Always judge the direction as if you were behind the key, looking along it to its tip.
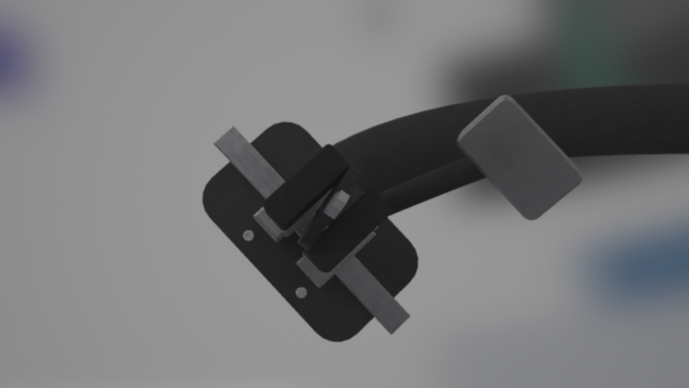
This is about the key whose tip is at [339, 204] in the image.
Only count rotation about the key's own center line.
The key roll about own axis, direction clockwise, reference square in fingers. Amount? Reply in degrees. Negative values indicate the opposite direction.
13.1
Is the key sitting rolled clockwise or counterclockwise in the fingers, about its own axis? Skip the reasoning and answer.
clockwise
